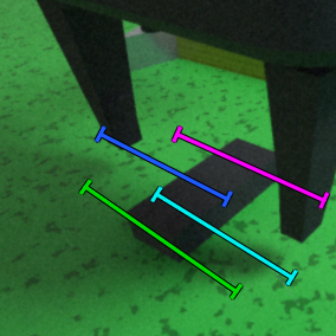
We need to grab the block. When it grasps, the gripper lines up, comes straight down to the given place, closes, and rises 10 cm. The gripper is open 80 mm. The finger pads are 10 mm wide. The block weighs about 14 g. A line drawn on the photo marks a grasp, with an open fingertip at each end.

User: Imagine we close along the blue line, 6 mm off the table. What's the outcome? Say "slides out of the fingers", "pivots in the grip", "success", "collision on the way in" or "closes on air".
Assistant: collision on the way in
